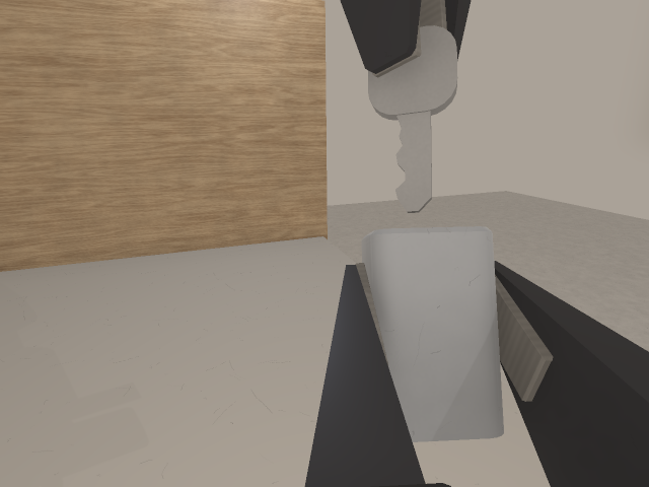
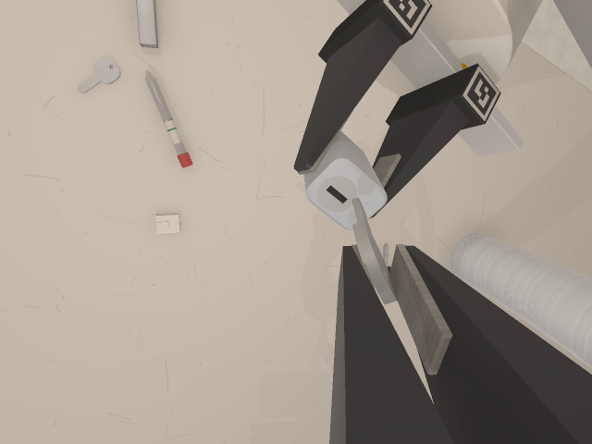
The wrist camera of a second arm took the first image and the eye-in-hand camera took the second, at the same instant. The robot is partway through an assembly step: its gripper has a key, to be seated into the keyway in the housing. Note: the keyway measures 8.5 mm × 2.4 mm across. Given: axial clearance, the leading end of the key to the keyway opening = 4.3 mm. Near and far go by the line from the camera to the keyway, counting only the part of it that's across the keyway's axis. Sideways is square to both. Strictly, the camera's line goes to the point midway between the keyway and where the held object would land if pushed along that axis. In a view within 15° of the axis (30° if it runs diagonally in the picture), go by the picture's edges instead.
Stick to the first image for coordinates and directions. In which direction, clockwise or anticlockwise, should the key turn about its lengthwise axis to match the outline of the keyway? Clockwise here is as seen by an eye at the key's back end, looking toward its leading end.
Anticlockwise
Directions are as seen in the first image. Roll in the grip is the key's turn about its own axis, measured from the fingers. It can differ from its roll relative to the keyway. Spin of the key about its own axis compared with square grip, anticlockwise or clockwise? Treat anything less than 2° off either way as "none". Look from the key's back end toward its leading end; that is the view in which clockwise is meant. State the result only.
Anticlockwise
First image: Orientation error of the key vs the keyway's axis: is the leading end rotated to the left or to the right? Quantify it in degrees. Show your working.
Leading end at [412, 212]
30 mm back along its center line: [411, 83]
If it were straight, that would be at [407, 81]
The difference has a component of 4.5 px to the right
At about 4.51 px/mm, that's 4.5 / 4.51 = 1.0 mm
Its back end leans asin(1.0 / 30) = 2° that way, so its leading end points to the left
=> 2° left
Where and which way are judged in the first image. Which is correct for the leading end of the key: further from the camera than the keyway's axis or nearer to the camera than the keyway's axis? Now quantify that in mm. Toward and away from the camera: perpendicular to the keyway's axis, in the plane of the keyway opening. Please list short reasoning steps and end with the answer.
The first image: leading end at [412, 212], keyway at [435, 232]
The second image: leading end at [358, 203], keyway at [336, 194]
Let g be the gap along the axis, d the offset away from the first image's camera, and s the offset to the right in the first image
s ≈ -4.9 mm
In the first image it looks 4.7 mm out along the axis: 1.0 g - 0.09 d = 4.7
In the second image it looks 6.2 mm across the axis (right is positive): -0.97 d - 0.25 s = 6.2
Solving: g = 4.2 mm, d = -5.1 mm
=> 5.1 mm nearer
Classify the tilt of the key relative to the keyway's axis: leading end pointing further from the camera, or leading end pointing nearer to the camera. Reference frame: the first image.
Nearer
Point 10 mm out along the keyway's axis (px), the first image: [433, 189]
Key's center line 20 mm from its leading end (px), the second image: [367, 235]
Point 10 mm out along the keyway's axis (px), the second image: [340, 208]
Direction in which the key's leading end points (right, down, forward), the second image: [0.02, -0.52, 0.86]
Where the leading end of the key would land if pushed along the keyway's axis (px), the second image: [356, 198]
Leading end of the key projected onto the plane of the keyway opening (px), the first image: [413, 231]
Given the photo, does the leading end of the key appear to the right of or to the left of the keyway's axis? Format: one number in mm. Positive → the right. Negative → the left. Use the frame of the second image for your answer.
6.0
